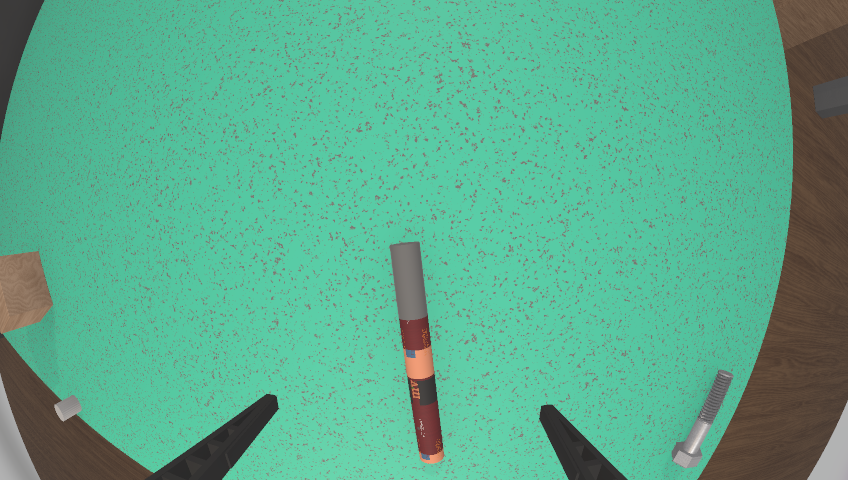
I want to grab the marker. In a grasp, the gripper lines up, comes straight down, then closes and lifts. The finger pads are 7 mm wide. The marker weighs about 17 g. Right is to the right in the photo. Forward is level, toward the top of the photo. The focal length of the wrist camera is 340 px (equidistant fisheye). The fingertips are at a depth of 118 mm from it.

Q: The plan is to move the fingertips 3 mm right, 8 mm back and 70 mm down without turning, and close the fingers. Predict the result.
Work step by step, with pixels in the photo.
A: Open fingertips: (332, 356) and (510, 359)
Their height above the table: 6 mm
Way in: clear.
The fingers overlap it by 10 mm from their tips.
Width at the pads: 16 mm
Once gripped, the pads press on it about 5° from head-on.
Weight: about 17 g
Center of mass: (419, 363), 1 mm horizontally from the middle of where it's gripped
The pads can hold that.
Answer: It's held firmly, and lifts cleanly.
